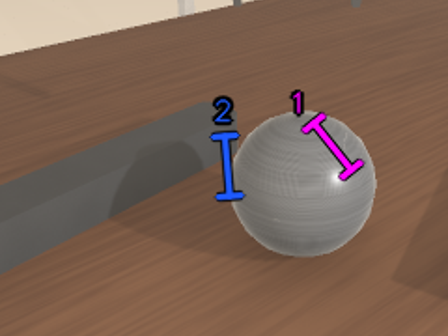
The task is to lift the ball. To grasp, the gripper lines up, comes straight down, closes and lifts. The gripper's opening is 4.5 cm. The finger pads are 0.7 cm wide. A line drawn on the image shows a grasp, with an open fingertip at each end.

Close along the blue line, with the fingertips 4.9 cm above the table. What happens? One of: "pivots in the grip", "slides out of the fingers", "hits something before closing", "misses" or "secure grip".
misses
